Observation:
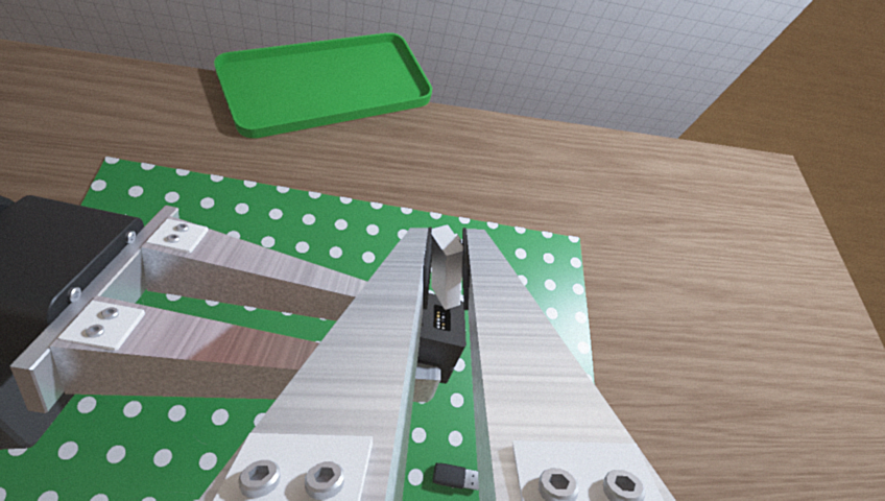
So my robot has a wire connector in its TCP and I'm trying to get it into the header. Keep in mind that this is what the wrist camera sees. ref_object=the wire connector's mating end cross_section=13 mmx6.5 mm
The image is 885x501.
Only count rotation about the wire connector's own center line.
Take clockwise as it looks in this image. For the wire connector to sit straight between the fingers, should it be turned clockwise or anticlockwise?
Clockwise
